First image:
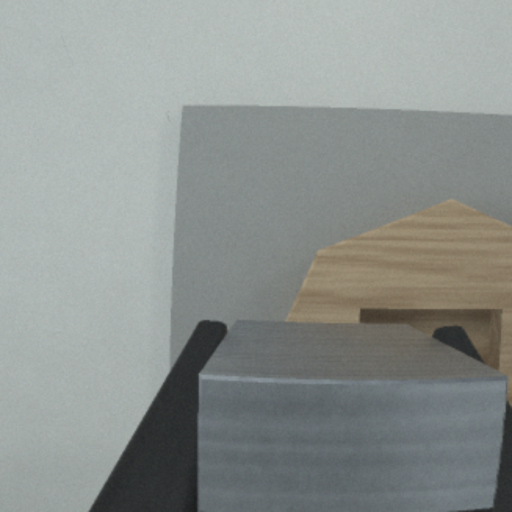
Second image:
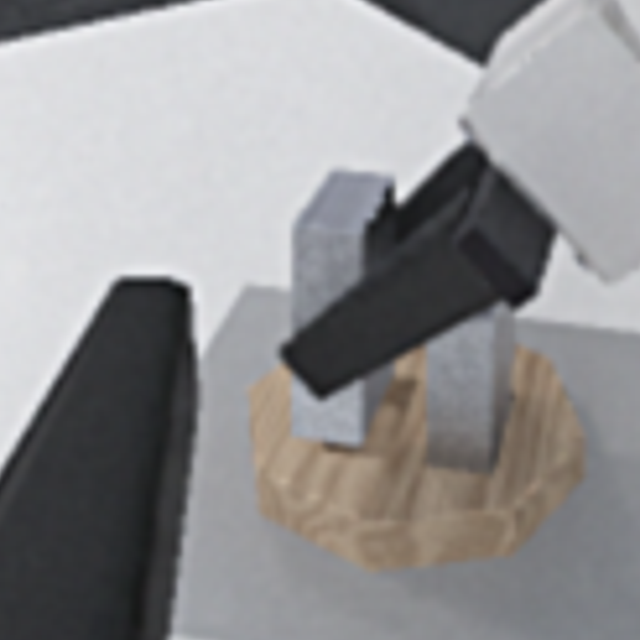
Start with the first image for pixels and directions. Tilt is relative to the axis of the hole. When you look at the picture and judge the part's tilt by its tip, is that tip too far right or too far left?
The tip is too far left.

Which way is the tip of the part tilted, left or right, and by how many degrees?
Left, 4.2 degrees

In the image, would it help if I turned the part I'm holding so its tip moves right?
Yes

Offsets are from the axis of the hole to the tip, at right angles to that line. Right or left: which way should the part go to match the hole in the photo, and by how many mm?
Right, 21.9 mm

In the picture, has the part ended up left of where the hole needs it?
Yes

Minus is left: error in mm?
-21.9 mm
